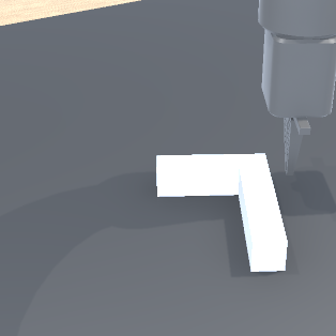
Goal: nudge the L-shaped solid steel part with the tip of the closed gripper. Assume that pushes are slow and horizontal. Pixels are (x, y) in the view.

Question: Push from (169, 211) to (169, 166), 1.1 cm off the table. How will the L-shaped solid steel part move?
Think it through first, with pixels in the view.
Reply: In the view, it goes mostly up.
The center of mass is at (236, 195).
The push's line passes left of the center of mass.
Pushing up, left of the center of mass, turns it clockwise.
Answer: It slides, and turns clockwise by about 25° (seen from above).
